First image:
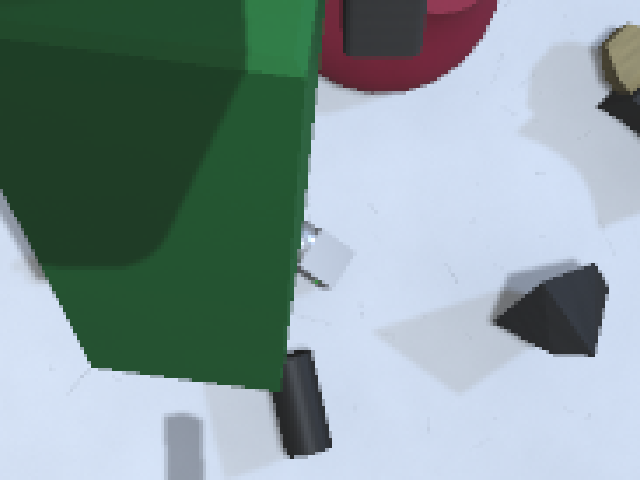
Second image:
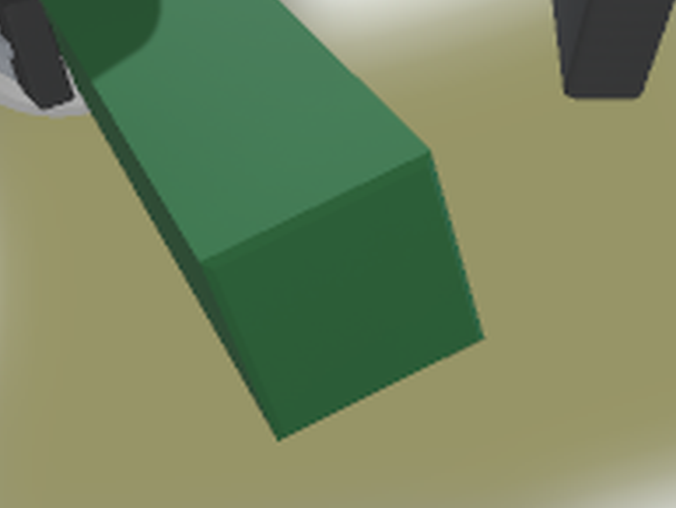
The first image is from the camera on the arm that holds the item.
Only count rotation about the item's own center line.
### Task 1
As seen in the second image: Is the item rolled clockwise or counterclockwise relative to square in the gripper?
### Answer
Counterclockwise
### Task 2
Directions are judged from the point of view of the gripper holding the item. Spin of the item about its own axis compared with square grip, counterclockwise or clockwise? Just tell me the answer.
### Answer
Clockwise
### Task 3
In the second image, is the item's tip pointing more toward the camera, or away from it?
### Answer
Toward
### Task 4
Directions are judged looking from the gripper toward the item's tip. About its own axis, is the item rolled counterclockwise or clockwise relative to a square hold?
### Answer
Clockwise
